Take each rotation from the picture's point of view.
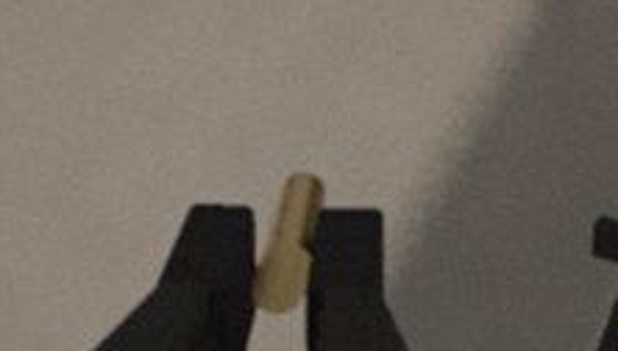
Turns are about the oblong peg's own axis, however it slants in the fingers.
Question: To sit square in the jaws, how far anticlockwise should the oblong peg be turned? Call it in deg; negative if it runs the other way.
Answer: 22.8
